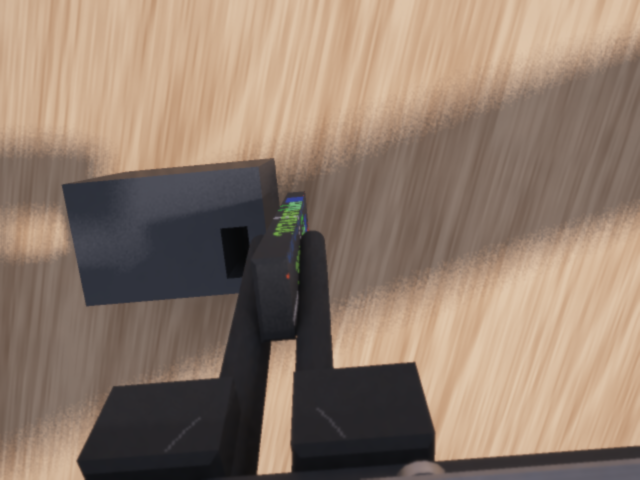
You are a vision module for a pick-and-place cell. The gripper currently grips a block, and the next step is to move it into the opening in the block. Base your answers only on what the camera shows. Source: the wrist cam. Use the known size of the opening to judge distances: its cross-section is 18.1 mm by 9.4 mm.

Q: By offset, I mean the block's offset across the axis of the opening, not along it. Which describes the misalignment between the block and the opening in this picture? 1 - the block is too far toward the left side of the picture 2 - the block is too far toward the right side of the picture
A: 2
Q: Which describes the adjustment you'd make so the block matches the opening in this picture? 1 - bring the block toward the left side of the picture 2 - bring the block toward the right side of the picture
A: 1
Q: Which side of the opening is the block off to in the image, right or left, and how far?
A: Right, 21.4 mm
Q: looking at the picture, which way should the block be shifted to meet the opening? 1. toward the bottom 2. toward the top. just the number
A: 1
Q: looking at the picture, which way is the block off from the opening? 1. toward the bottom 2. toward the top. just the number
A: 2
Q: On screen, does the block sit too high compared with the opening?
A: Yes
